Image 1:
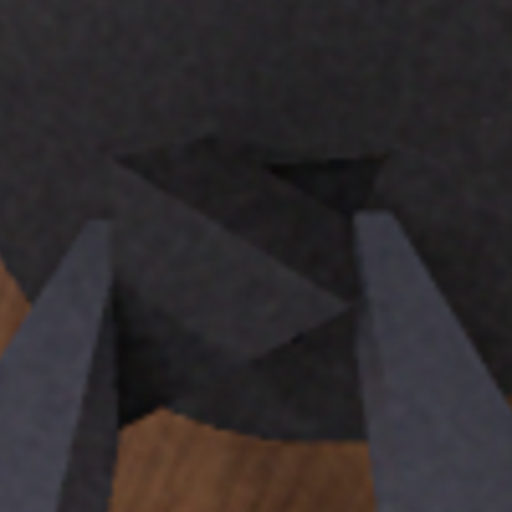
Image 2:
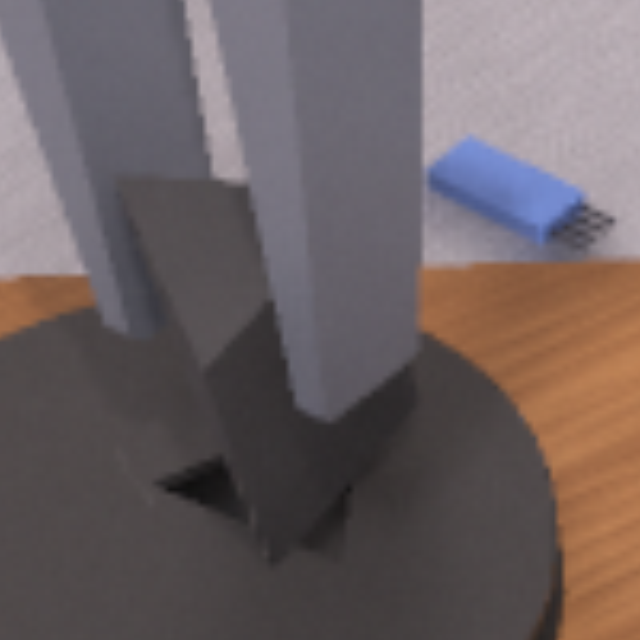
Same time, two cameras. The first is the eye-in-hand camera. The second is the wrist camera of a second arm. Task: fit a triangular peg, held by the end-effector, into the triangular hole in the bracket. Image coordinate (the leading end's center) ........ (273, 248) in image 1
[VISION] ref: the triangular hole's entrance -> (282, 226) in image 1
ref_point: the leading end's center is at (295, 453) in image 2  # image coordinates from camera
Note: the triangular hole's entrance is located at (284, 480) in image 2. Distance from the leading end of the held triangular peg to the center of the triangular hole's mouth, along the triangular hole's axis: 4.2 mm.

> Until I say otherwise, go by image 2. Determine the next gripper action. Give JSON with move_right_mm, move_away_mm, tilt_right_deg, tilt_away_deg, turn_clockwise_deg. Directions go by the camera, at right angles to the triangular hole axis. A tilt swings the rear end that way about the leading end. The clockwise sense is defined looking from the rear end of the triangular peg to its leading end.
{"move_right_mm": -2.2, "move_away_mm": -0.3, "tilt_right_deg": 3, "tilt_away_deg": 13, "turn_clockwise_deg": -35}
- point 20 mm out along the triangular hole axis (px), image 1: (274, 271)
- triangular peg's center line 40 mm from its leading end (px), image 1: (202, 292)
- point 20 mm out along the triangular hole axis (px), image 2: (259, 370)
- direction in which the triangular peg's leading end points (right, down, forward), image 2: [0.02, 0.45, 0.89]
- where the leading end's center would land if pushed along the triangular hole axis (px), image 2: (300, 475)
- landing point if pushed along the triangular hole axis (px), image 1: (275, 239)
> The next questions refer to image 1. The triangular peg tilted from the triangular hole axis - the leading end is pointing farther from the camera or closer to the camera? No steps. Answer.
farther
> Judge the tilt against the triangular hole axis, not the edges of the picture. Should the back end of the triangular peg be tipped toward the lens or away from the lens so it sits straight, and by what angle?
Away from the lens, 9°
